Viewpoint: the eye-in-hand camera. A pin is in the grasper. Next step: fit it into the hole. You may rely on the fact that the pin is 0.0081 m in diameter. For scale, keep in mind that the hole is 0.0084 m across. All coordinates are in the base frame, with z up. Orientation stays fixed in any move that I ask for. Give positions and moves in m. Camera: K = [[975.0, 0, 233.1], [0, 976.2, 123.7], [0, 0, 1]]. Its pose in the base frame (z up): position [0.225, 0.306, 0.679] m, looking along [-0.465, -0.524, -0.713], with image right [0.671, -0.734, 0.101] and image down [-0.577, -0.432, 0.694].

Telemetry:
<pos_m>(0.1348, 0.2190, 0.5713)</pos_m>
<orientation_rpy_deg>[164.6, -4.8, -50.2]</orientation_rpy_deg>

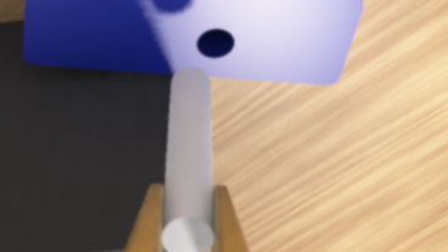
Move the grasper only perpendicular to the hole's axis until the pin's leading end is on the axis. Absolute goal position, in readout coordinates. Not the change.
(0.1379, 0.2133, 0.5713)
